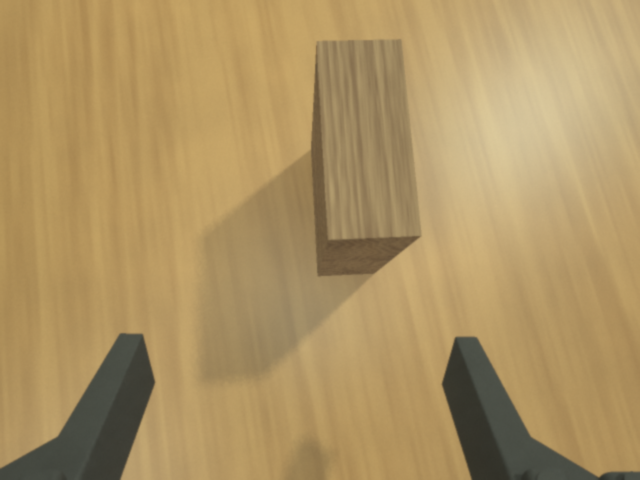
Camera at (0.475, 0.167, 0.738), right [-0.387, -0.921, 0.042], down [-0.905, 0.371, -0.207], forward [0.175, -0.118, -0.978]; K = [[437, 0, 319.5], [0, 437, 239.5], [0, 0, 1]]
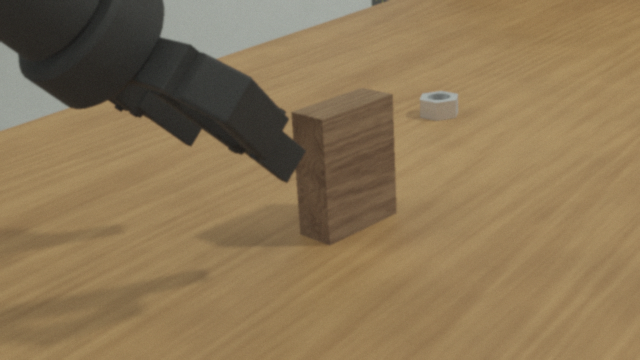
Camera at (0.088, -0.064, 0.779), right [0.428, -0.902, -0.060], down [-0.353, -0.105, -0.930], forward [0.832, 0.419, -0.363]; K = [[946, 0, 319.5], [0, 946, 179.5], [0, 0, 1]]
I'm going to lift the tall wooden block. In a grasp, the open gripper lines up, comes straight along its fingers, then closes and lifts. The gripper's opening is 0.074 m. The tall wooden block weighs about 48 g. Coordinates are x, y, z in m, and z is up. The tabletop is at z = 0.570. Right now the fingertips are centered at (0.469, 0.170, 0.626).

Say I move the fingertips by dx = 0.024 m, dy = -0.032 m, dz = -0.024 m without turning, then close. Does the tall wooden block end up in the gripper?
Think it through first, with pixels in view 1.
Open fingertips: (248, 241) and (478, 245)
Their height above the table: 0.032 m
Way in: clear.
The fingers overlap it by 0.018 m from their tips.
Width at the pads: 0.022 m
Once gripped, the pads press on it head-on.
Weight: about 48 g
Center of mass: (351, 180)
The pads can hold that.
Answer: Yes

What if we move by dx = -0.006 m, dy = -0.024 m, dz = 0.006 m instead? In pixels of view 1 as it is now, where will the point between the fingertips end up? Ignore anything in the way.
(402, 348)

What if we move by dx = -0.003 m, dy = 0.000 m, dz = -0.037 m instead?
(304, 362)
